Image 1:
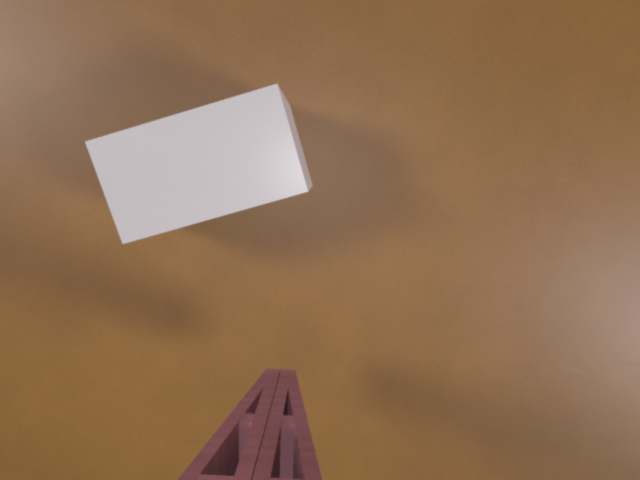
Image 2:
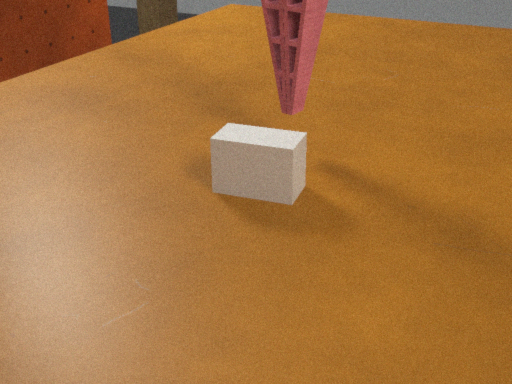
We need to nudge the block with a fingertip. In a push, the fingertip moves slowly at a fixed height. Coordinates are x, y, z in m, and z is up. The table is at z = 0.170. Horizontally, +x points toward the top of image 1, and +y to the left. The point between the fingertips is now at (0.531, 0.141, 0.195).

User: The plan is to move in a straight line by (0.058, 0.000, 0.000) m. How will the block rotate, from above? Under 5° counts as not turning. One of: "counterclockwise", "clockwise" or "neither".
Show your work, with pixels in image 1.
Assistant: The push goes from (280, 389) to (274, 171).
In image 1, it goes mostly up.
The center of mass is at (215, 166). Projected to the push's height, it's at (206, 166).
The push's line passes right of the center of mass.
Pushing up, right of the center of mass, turns it counterclockwise.
Answer: counterclockwise
